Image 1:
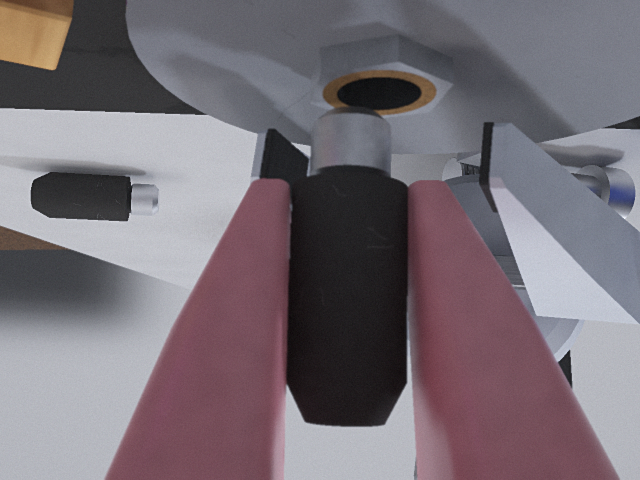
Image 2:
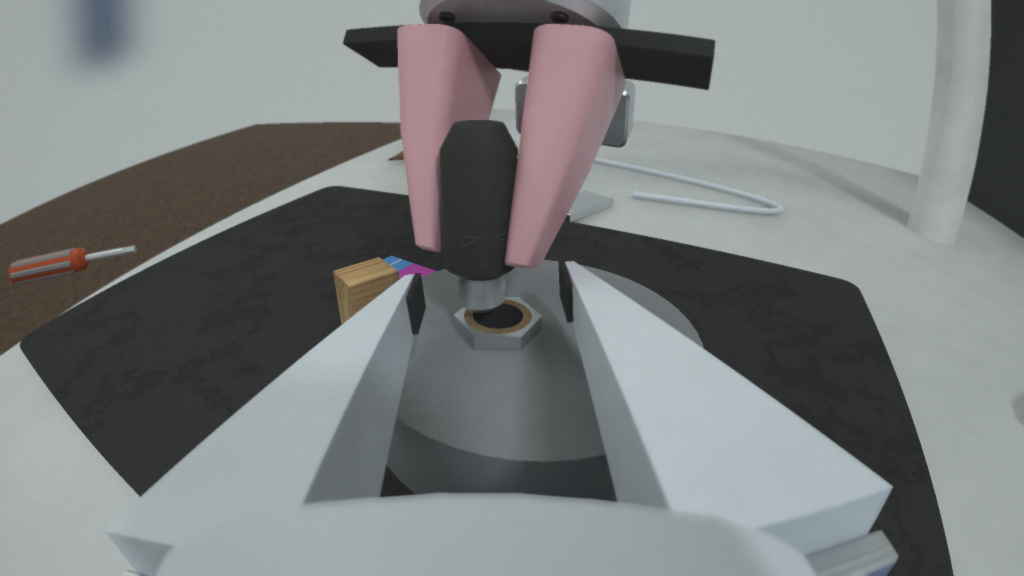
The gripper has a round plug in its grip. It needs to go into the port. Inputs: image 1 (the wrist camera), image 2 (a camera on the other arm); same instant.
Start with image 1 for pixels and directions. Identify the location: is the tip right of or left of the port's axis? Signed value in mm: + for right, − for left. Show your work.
Tip at (351, 116), port at (379, 94)
Gap along the axis ≈ 3.8 mm
Pushed straight in, it lands at (351, 97)
Its miss has a component of 27.4 px left
Scale that way ≈ 5.3 px/mm
Offset = 27.4 / 5.3 = 5.2 mm
Answer: -5.2

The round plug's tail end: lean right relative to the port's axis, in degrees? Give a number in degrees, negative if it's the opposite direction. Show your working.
Tip at (351, 116)
50 mm back along its center line: (345, 389)
If it were straight, that would be at (350, 389)
The difference has a component of 5.0 px left
At about 5.77 px/mm, that's 5.0 / 5.77 = 0.9 mm
Its tail end leans asin(0.9 / 50) = 1° that way, so its tip points right
Answer: -1

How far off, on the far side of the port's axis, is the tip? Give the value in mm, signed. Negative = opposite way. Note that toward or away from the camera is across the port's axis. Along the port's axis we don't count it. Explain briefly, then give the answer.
Image 1: tip at (351, 116), port at (379, 94)
Image 2: tip at (480, 304), port at (497, 315)
Let g be the gap along the axis, d the offset away from image 1's camera, and s the offset to the right in image 1
s ≈ -5.2 mm
In image 1 it looks 4.1 mm out along the axis: 0.92 g + 0.39 d + 0.01 s = 4.1
In image 2 it looks 3.4 mm out along the axis: 0.86 g - 0.49 d - 0.16 s = 3.4
Solving: g = 3.9 mm, d = 1.5 mm
Answer: +1.5

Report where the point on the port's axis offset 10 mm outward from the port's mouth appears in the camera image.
(379, 145)

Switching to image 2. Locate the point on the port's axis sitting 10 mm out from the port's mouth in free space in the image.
(498, 287)

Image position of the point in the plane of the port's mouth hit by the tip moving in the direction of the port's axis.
(480, 314)
